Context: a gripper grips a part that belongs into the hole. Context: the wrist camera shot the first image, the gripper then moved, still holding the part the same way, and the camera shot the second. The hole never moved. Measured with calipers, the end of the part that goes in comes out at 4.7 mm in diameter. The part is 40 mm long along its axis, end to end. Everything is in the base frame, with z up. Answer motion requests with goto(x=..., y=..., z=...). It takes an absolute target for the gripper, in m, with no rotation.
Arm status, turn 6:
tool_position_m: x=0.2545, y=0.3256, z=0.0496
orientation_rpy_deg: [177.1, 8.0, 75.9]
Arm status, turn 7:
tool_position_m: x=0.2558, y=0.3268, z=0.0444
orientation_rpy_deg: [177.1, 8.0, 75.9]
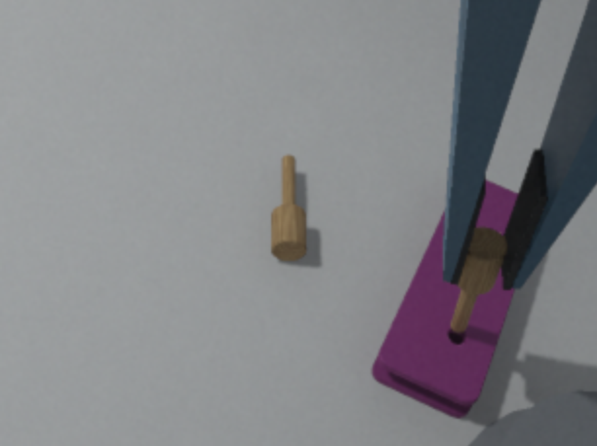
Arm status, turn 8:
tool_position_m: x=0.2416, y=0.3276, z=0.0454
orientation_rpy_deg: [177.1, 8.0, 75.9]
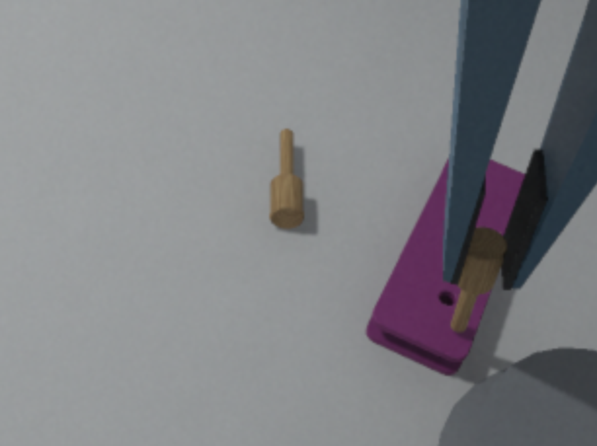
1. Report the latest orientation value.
[177.1, 8.0, 75.9]

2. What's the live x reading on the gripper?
0.2416 m
